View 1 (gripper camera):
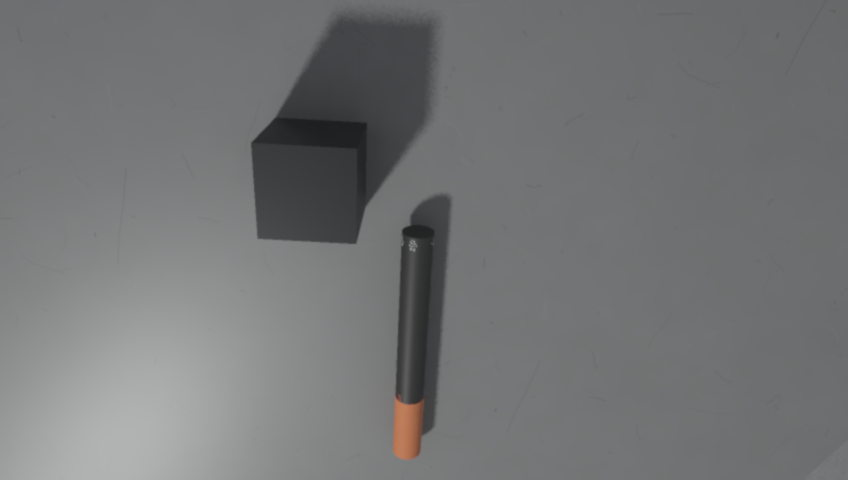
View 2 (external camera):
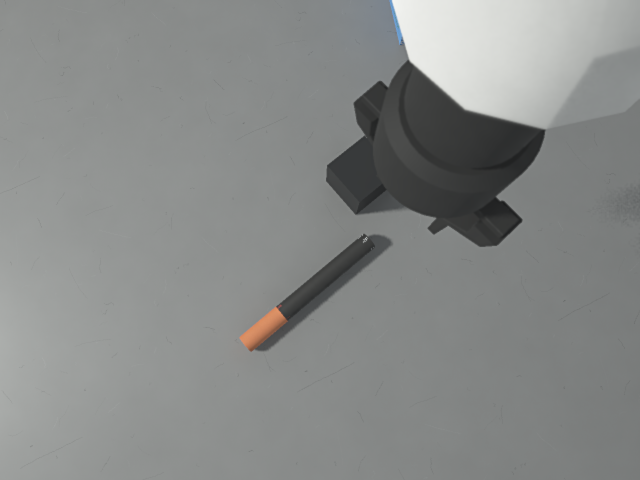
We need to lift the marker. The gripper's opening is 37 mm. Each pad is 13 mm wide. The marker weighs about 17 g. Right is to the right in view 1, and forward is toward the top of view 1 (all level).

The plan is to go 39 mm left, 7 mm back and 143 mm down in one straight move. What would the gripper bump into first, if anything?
Nothing
